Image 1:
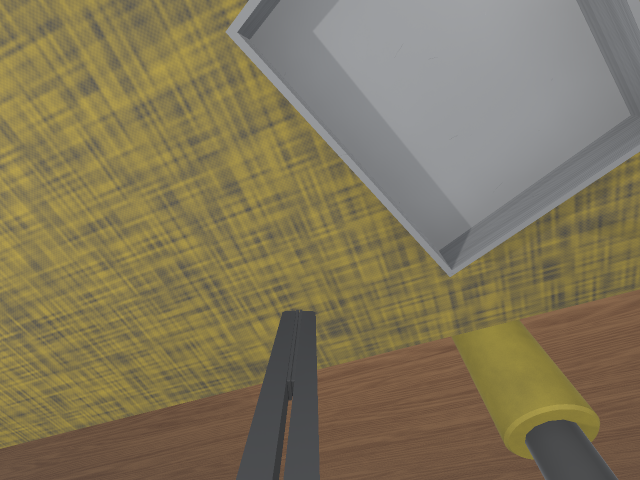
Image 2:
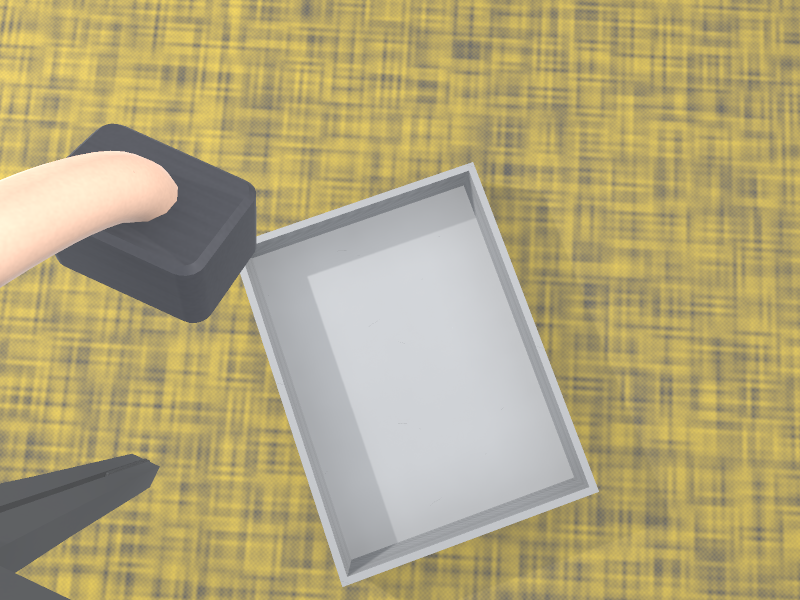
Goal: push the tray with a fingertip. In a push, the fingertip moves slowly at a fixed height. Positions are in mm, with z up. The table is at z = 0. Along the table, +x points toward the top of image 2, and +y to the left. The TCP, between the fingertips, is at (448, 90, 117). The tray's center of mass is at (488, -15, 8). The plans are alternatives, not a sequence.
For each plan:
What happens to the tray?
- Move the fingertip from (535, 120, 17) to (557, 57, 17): It slides, and turns clockwise by about 10° (seen from above).
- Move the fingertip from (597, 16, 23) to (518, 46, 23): It slides, and turns counterclockwise by about 25° (seen from above).
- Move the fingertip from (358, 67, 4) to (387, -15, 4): It slides, and turns counterclockwise by about 15° (seen from above).
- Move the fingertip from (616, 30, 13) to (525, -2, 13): It slides along with almost no turn.
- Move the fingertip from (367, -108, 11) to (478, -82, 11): It slides, and turns counterclockwise by about 20° (seen from above).
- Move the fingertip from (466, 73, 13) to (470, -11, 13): It slides, and turns counterclockwise by about 15° (seen from above).
